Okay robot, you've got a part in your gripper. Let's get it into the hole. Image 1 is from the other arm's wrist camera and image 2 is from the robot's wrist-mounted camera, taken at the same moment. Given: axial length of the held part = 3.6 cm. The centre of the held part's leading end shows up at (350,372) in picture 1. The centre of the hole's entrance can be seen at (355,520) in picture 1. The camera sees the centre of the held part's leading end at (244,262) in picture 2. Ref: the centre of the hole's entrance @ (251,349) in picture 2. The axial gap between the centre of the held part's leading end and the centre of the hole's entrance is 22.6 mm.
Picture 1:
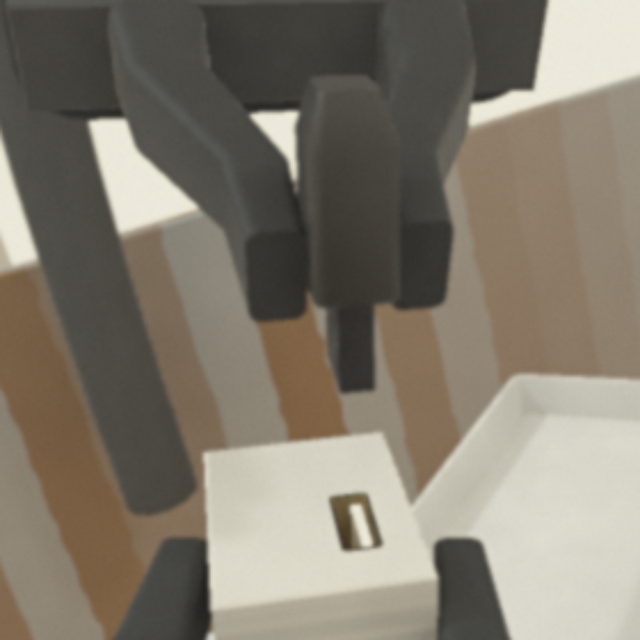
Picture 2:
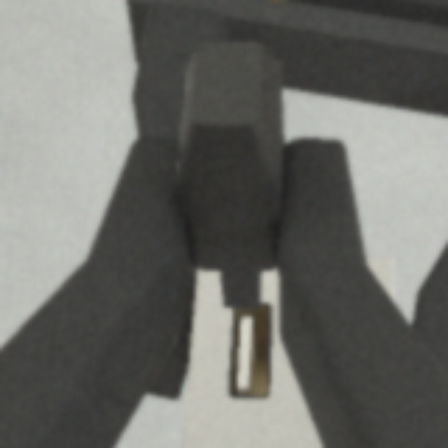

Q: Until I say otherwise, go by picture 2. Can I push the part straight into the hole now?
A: Yes. It's lined up and straight, so push it straight in.
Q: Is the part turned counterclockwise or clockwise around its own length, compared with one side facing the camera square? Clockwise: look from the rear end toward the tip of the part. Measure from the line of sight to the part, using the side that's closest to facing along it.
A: Clockwise
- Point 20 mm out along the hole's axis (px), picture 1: (351,390)
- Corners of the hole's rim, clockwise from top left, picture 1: (331,497), (364,493), (380,545), (344,550)
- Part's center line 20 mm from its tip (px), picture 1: (346,221)
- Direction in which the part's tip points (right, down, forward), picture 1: [0.00, 0.93, 0.38]
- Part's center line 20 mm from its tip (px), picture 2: (236,171)
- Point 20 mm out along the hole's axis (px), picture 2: (245,274)
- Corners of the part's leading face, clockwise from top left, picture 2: (229,218), (265,218), (260,310), (223,309)
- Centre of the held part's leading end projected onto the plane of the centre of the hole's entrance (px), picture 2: (251,348)
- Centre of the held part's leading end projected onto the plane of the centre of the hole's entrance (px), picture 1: (354,521)
